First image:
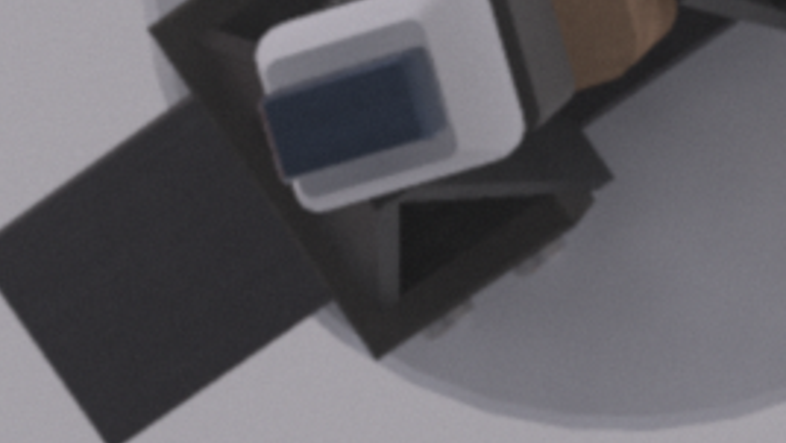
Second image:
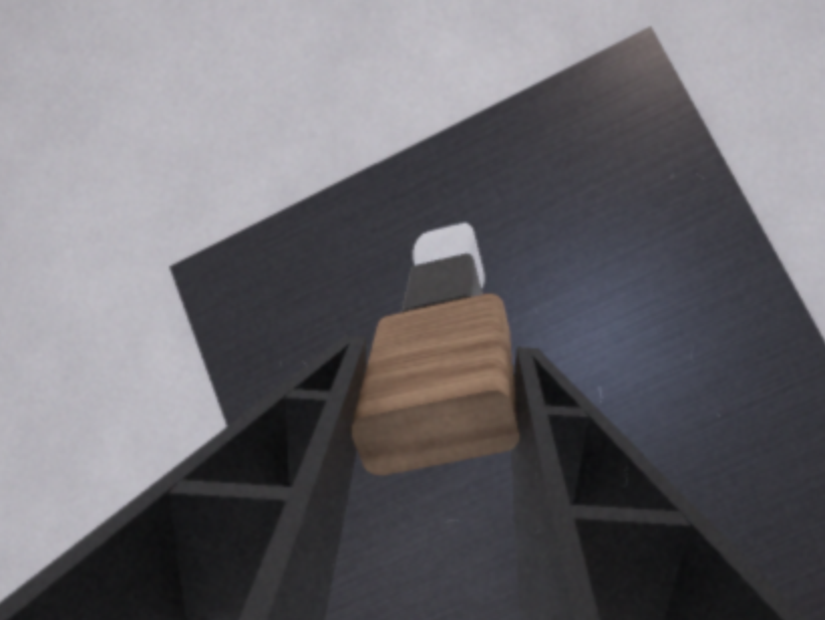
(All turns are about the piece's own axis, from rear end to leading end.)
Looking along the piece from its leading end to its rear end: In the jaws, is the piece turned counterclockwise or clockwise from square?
clockwise

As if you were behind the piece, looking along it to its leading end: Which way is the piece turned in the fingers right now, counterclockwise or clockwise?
counterclockwise
